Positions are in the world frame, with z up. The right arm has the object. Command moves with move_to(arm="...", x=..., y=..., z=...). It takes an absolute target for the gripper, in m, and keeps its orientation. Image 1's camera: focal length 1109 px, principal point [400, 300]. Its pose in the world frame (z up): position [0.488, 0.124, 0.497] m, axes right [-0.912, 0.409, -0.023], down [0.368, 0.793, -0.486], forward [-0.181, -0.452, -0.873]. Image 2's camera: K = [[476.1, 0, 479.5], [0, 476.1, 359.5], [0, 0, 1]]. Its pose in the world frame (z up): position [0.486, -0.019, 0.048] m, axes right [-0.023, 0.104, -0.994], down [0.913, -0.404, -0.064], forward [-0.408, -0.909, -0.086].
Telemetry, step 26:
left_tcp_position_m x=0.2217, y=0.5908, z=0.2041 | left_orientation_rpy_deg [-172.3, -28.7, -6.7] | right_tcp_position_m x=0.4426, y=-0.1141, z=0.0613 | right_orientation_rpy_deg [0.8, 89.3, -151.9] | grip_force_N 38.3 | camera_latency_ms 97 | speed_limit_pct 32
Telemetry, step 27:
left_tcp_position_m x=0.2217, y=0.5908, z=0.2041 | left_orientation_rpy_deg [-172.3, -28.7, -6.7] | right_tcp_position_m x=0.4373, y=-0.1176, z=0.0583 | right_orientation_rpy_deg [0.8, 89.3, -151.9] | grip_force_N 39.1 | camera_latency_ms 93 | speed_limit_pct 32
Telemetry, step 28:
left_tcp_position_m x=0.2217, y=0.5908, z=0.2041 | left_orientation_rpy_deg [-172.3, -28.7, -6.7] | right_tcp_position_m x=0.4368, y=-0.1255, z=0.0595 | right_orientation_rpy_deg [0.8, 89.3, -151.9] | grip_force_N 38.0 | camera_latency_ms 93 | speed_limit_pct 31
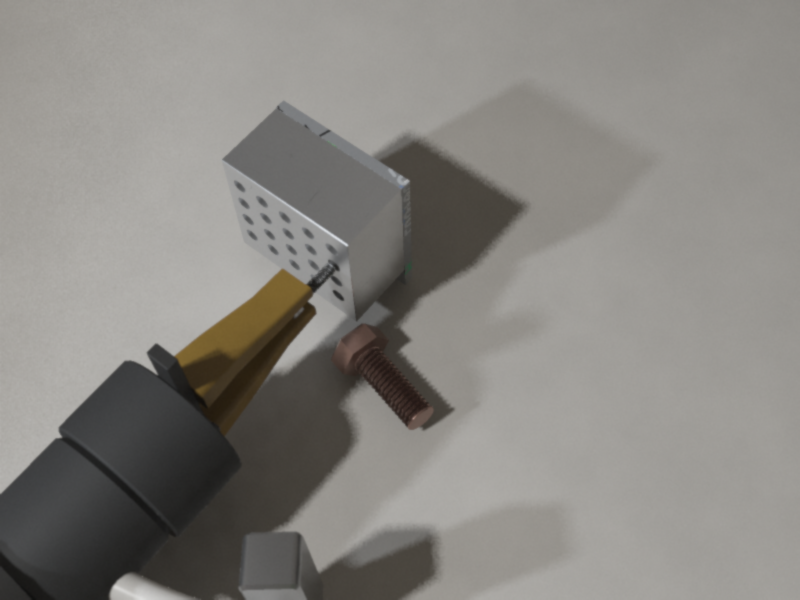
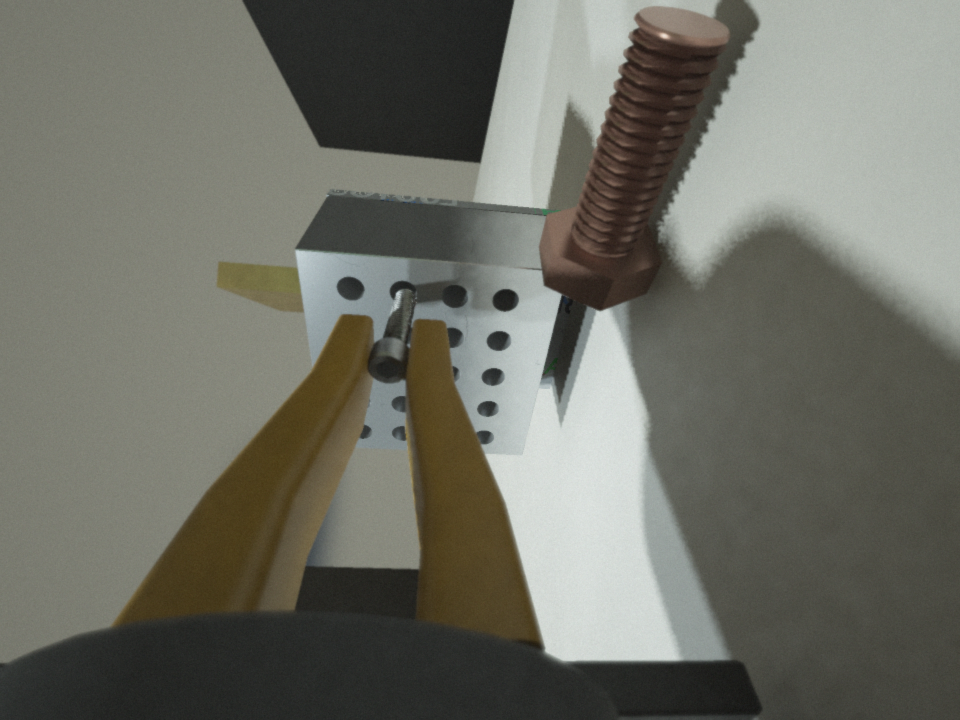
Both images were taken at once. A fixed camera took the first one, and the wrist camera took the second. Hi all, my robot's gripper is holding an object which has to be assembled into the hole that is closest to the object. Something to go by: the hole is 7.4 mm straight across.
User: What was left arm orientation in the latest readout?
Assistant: [-172.3, -28.7, -6.7]
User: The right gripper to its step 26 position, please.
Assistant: move_to(arm="right", x=0.4426, y=-0.1141, z=0.0613)
